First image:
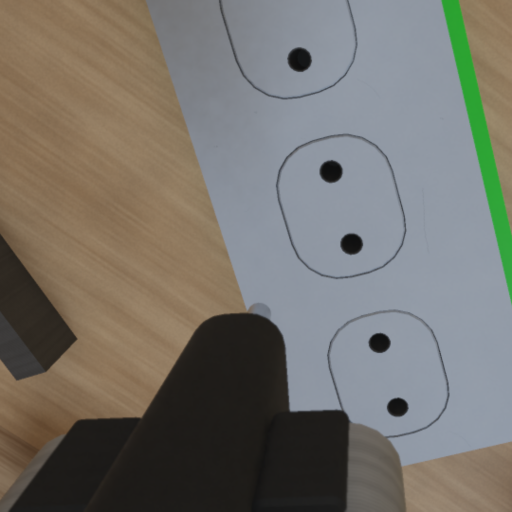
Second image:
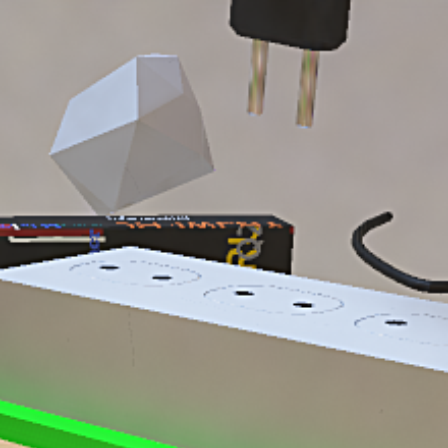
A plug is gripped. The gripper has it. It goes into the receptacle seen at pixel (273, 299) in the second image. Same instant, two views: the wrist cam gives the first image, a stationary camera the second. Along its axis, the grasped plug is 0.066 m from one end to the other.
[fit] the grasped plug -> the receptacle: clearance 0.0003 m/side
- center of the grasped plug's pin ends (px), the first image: [263, 362]
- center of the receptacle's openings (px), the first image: [341, 208]
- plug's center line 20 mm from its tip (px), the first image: [245, 421]
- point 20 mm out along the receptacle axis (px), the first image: [338, 233]
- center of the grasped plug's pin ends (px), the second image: [278, 120]
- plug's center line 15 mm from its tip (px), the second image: [284, 58]
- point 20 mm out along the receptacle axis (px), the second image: [279, 219]
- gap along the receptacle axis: 41.5 mm
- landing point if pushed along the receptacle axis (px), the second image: [267, 282]
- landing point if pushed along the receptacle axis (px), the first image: [289, 277]

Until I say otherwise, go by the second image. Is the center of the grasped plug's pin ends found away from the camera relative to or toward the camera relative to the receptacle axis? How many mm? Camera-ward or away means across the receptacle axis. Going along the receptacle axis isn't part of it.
22.4 mm away

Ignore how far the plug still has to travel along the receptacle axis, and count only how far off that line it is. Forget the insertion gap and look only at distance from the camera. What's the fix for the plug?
Move it toward the camera.

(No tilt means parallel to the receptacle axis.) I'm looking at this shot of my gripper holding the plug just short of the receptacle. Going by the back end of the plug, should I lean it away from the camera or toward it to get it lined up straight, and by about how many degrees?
Away from the camera, 3°

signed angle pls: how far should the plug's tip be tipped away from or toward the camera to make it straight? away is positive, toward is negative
-3°

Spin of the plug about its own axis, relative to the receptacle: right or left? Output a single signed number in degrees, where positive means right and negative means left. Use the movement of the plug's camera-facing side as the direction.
-12

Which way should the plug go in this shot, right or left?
It should go right.

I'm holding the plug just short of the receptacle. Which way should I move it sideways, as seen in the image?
Right.

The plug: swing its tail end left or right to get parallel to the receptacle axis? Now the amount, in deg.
1° left

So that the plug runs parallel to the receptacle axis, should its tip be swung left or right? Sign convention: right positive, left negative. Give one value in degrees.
+1

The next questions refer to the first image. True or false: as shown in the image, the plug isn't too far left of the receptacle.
False

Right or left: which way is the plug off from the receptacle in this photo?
It's off to the left.

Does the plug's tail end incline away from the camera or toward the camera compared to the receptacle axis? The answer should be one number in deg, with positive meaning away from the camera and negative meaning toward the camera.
-4

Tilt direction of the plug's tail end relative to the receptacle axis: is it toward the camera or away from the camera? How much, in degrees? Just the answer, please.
4° toward
